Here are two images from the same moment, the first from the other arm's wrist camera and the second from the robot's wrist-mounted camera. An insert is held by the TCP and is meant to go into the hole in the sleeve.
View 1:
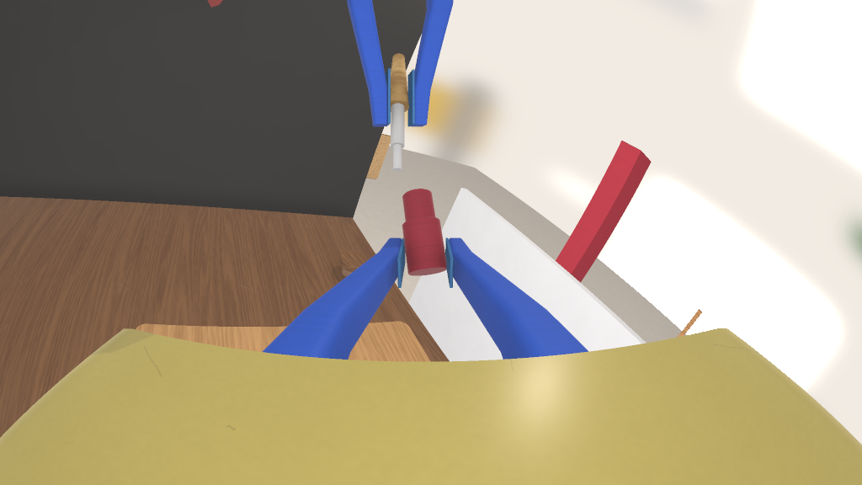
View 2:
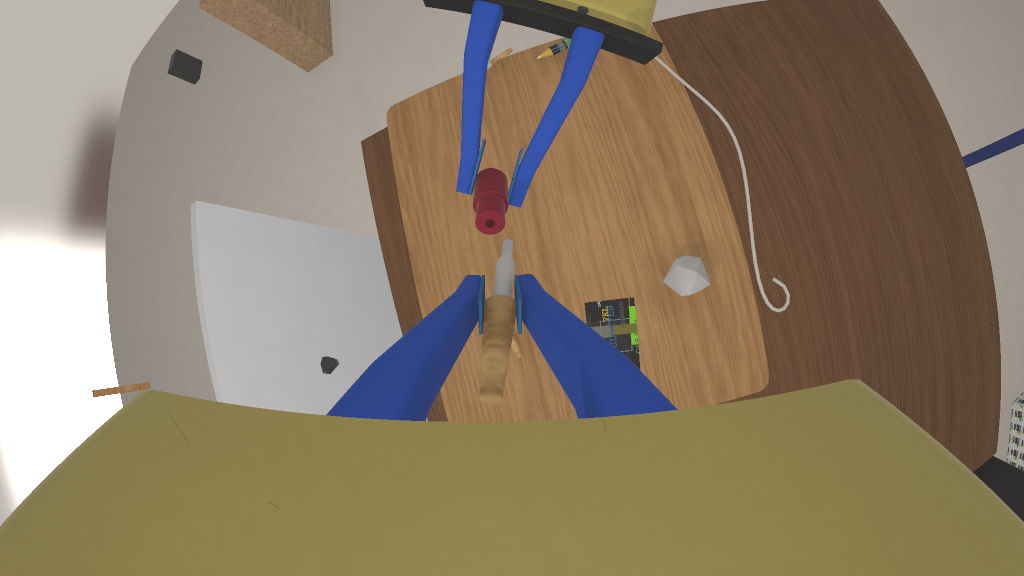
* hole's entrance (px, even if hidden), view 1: (417, 194)
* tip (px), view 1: (397, 169)
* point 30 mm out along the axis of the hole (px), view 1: (408, 134)
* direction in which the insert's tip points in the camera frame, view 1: [0.04, 0.97, -0.23]
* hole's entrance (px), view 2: (490, 223)
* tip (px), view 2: (508, 242)
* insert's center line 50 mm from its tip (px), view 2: (495, 350)
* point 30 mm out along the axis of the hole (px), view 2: (489, 277)
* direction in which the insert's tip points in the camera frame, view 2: [0.06, -0.69, 0.72]
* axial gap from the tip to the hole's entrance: 11.8 mm
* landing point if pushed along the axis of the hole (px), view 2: (507, 223)
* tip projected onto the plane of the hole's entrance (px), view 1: (400, 195)
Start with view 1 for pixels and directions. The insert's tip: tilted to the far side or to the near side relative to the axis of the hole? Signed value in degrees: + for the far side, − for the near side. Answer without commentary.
+2
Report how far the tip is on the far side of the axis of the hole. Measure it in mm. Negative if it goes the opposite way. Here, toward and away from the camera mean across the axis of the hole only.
-1.6
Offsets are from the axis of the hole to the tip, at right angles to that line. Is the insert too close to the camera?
Yes.
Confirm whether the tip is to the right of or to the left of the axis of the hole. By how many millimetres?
left, 6.7 mm
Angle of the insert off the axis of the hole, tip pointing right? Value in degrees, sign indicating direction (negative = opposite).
-6
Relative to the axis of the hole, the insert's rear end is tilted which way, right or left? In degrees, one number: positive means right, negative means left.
+6
